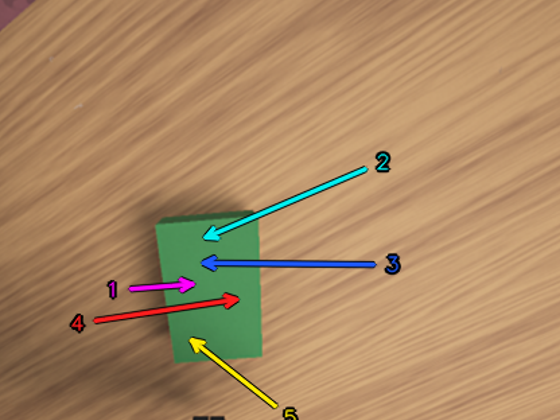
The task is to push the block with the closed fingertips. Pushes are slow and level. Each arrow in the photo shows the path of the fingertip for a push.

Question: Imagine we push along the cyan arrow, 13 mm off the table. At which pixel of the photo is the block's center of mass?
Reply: [212, 287]

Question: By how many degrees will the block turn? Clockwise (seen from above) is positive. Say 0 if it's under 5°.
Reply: -38
